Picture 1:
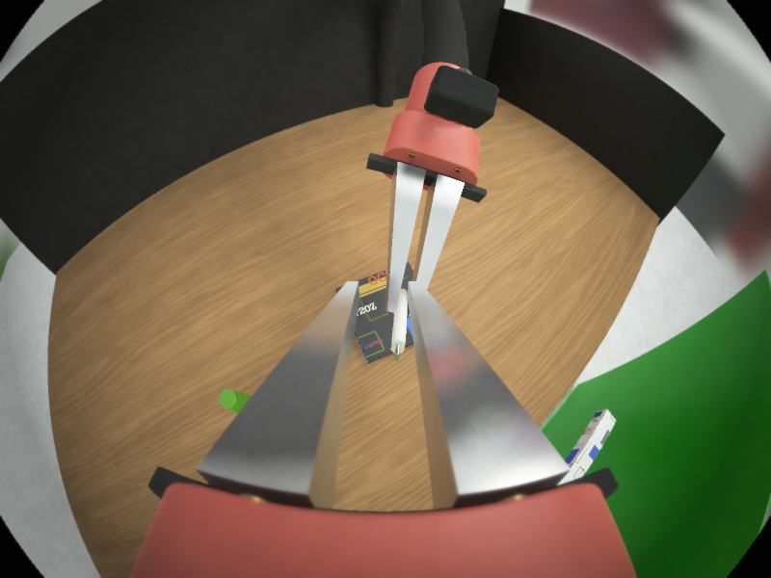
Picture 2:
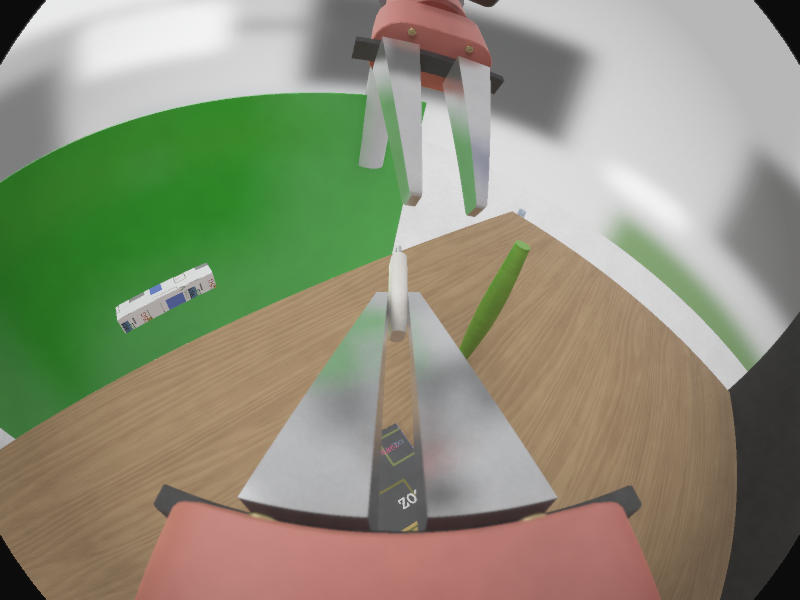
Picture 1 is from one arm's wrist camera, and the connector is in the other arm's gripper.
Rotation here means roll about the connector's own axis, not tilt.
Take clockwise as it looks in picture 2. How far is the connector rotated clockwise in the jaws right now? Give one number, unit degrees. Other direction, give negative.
+11
